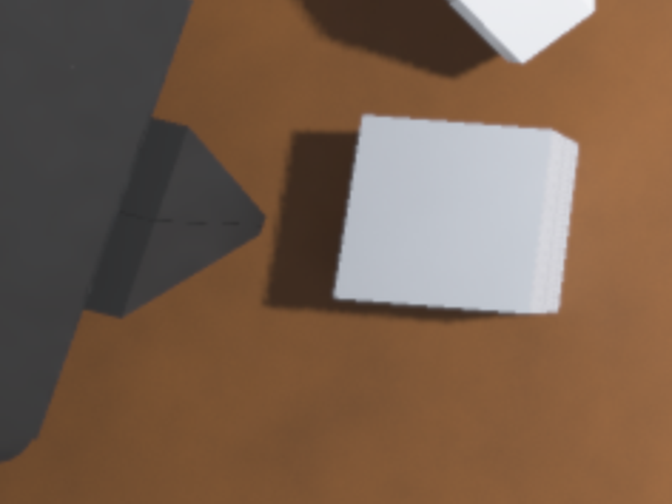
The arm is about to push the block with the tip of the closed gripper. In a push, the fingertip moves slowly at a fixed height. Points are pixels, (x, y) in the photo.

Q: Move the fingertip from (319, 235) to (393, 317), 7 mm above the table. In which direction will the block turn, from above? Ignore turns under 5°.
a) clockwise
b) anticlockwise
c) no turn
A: b
